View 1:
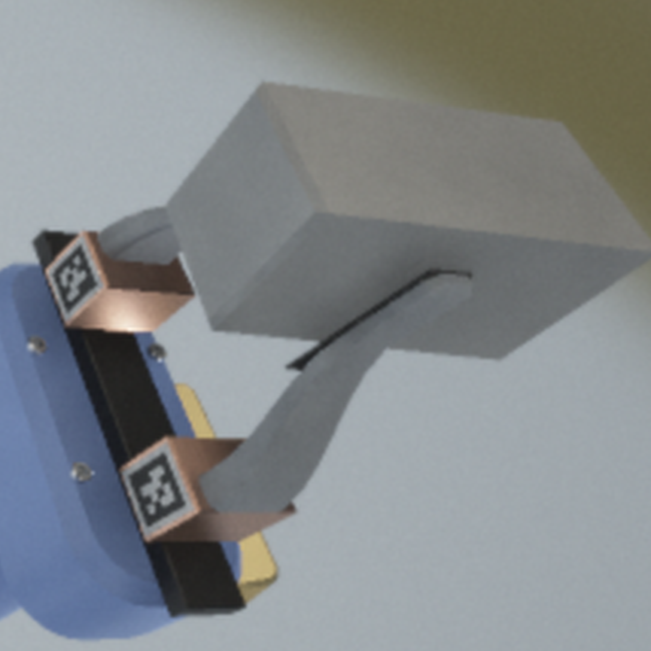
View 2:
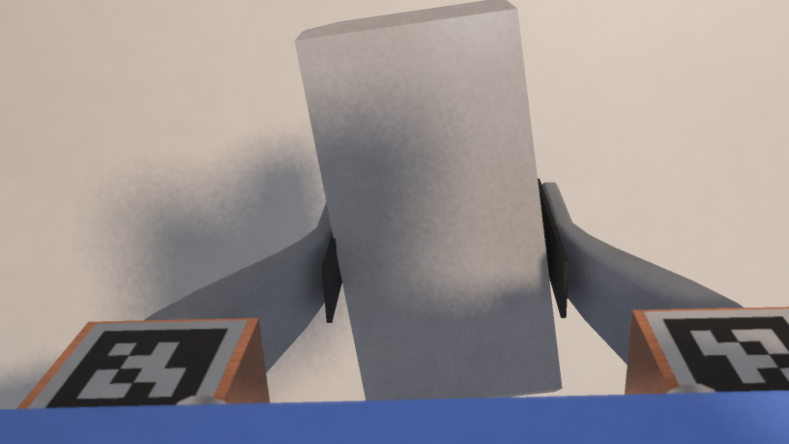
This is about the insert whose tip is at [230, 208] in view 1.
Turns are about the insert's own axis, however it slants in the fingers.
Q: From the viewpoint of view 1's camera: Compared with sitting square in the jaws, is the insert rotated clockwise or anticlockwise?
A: anticlockwise
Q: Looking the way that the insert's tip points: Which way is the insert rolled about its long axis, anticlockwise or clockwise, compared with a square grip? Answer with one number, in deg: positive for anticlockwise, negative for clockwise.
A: -3
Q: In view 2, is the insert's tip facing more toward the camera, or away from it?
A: away
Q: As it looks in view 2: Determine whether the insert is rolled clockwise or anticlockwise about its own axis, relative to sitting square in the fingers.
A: clockwise
